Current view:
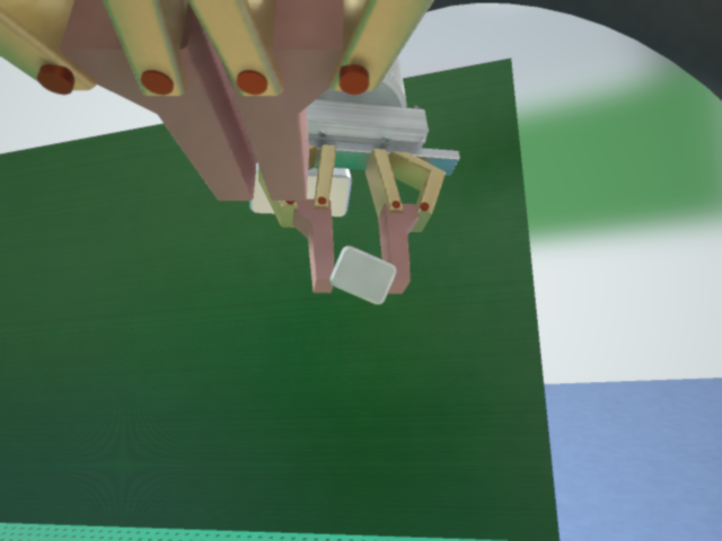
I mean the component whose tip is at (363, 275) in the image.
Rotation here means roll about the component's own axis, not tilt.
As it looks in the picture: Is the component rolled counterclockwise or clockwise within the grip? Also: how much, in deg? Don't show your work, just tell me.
22.3 deg clockwise
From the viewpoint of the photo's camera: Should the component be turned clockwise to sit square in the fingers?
no
